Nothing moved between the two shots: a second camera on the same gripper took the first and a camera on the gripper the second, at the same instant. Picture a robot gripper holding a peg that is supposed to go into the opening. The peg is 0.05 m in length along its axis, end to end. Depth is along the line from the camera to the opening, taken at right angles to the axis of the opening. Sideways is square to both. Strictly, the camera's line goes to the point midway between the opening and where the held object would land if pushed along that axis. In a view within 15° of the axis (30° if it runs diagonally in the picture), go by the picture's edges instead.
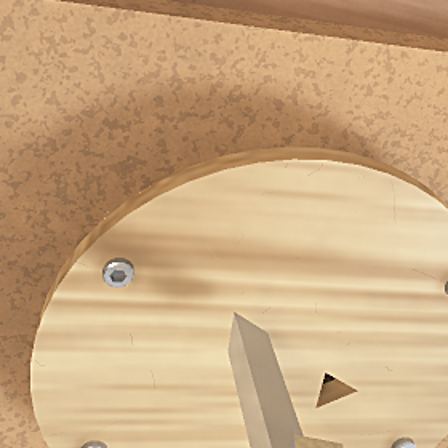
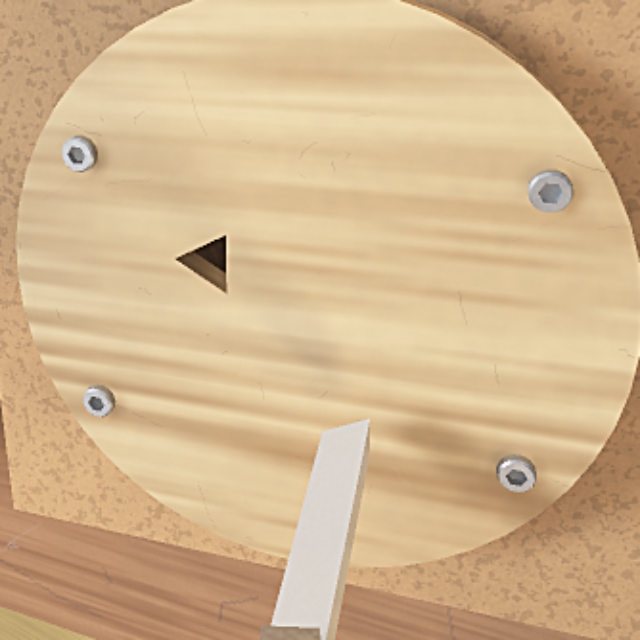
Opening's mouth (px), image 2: x=208, y=262
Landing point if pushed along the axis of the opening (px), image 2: x=361, y=407

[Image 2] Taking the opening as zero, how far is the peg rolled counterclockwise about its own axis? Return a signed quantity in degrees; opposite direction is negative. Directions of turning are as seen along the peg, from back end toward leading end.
0.0
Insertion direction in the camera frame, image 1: [-0.17, -0.35, 0.92]
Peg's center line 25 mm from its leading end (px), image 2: x=322, y=580
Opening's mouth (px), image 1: x=333, y=390
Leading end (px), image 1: x=243, y=332
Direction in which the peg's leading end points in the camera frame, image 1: [-0.19, -0.19, 0.96]

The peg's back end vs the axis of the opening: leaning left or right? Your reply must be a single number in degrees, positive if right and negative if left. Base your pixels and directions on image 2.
4.0

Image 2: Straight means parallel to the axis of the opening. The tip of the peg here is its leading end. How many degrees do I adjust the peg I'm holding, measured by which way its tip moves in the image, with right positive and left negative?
4.0°
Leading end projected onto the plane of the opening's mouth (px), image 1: x=237, y=304
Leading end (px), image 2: x=353, y=436

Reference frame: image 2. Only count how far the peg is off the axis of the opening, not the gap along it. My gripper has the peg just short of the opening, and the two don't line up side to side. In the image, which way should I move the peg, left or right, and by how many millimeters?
Left, 32.4 mm

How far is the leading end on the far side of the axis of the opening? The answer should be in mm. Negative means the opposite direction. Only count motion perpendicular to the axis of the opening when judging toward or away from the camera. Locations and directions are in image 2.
10.7

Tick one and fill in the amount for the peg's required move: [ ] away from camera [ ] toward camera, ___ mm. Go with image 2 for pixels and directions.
Toward camera, 10.7 mm
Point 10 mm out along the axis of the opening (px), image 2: x=186, y=289
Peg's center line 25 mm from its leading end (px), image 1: x=270, y=425
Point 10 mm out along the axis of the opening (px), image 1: x=346, y=429

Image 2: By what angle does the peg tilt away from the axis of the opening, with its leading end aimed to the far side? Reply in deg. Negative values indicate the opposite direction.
-8.7

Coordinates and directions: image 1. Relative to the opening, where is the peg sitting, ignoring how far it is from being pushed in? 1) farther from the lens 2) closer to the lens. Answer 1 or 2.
2

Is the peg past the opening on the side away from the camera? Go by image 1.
No
